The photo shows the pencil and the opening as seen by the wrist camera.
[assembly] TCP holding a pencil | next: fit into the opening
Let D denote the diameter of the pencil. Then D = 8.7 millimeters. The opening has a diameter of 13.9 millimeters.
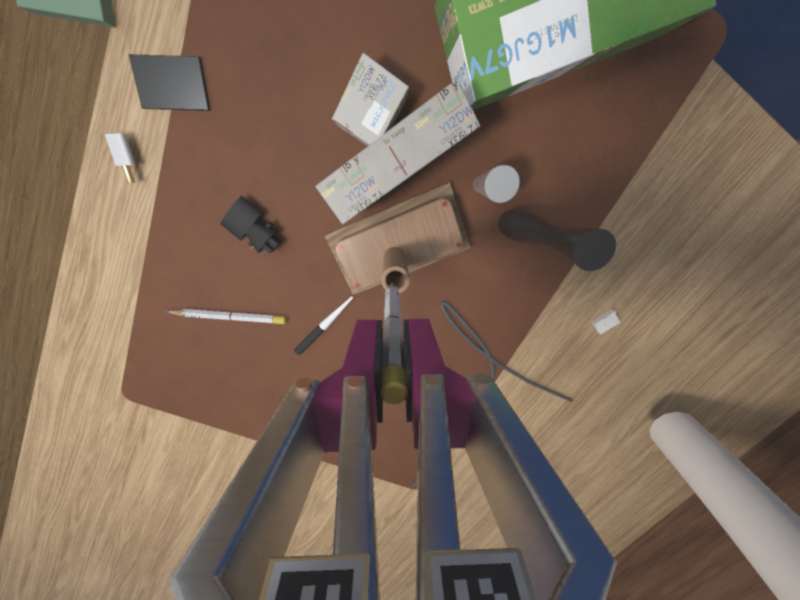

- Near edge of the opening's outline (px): [395, 270]
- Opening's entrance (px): [395, 280]

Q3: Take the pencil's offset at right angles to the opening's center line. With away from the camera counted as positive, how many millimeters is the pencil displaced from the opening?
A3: -1.2 mm
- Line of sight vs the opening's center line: 16°

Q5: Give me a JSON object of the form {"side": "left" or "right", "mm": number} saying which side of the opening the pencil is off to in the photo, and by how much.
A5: {"side": "left", "mm": 2.4}

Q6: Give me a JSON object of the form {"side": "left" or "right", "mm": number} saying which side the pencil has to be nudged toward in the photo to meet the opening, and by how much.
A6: {"side": "right", "mm": 2.4}
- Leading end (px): [392, 282]

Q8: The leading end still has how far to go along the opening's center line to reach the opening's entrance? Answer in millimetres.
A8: Can't tell exactly from this far: about 4 to 27 mm. A closer look would settle it.
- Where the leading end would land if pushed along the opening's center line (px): [392, 278]

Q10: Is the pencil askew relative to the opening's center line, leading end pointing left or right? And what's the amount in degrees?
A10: 0°
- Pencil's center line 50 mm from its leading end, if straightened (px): [392, 309]
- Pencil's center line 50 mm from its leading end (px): [392, 309]
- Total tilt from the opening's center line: 0°
